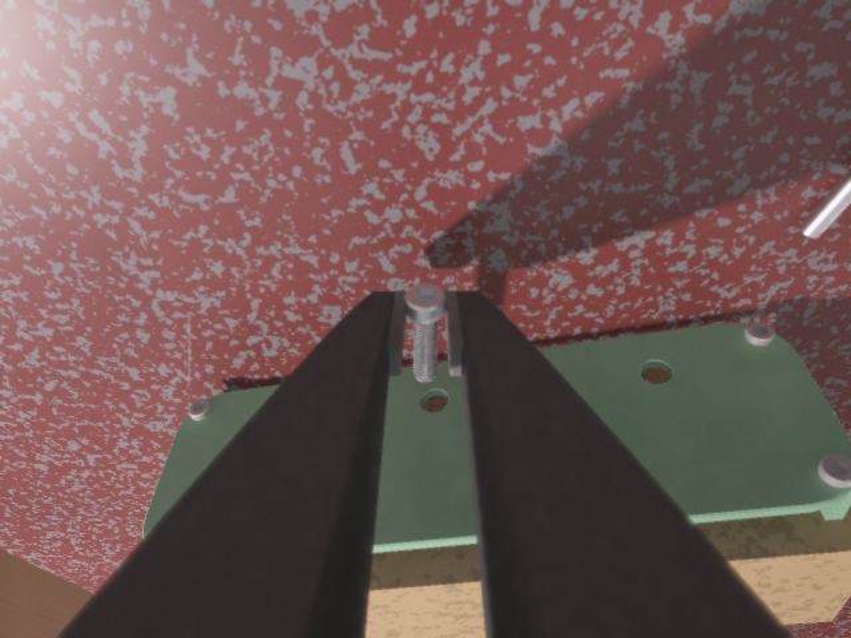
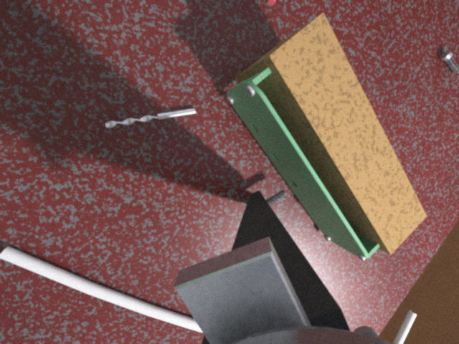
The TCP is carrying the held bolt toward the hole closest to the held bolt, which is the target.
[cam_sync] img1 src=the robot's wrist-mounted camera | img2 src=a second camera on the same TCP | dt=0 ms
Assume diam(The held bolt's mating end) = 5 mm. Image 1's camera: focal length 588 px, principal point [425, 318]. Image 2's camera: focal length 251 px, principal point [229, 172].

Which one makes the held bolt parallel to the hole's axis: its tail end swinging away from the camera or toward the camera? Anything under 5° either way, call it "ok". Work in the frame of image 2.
away

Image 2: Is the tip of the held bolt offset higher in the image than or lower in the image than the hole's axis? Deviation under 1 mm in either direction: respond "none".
none

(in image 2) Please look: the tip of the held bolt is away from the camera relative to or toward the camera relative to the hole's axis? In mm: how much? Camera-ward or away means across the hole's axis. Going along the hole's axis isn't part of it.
0 mm

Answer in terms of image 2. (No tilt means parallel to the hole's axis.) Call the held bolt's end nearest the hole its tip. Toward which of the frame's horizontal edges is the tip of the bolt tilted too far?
Toward the bottom edge

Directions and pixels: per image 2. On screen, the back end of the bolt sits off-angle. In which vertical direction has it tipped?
Up

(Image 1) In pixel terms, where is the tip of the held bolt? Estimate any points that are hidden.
[425, 374]

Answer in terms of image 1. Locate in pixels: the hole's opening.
[434, 400]

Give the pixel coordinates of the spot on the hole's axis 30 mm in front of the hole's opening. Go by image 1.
[402, 304]

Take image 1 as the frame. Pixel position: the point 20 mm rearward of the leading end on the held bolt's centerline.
[425, 306]

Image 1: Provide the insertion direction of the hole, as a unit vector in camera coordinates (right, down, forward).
[0.21, 0.70, 0.68]

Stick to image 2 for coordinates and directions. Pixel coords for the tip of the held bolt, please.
[284, 192]

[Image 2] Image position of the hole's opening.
[293, 183]

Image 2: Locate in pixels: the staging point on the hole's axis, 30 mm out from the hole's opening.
[262, 212]

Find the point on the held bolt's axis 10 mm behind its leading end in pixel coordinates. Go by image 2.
[272, 200]

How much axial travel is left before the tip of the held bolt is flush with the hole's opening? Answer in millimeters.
9 mm

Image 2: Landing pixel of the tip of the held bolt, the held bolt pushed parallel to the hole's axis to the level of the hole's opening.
[293, 183]

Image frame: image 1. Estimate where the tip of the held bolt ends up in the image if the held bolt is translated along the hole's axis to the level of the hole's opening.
[434, 400]

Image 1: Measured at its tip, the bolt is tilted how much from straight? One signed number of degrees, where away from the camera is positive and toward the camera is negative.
+4°

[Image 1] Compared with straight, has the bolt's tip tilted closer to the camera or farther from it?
Farther from the camera.

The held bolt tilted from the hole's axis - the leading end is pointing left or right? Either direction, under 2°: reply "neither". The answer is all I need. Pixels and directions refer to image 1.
left

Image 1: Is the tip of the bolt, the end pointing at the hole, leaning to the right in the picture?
No
